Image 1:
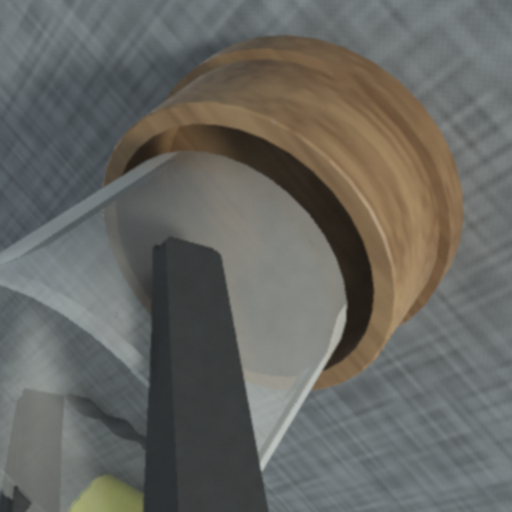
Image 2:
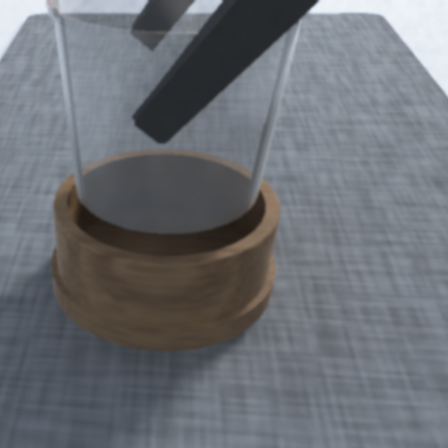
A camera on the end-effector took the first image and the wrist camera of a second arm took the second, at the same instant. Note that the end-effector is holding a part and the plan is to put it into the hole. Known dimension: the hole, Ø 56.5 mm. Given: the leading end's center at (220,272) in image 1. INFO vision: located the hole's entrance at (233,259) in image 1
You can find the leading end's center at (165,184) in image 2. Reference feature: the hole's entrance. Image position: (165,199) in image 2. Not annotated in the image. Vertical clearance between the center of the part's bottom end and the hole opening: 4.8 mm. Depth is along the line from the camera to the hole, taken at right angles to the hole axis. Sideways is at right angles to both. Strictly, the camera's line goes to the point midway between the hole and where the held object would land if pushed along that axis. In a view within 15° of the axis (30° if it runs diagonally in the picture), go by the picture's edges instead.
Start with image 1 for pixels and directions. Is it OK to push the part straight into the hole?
Yes. It's lined up and straight, so push it straight in.
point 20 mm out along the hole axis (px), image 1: (176,317)
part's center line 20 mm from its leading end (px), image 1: (160,333)
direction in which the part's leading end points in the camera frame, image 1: [0.59, -0.54, 0.60]
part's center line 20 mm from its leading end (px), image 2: (169,114)
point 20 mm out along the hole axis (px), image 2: (168,132)
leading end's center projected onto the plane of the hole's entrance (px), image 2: (165,199)
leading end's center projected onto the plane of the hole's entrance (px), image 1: (233,259)
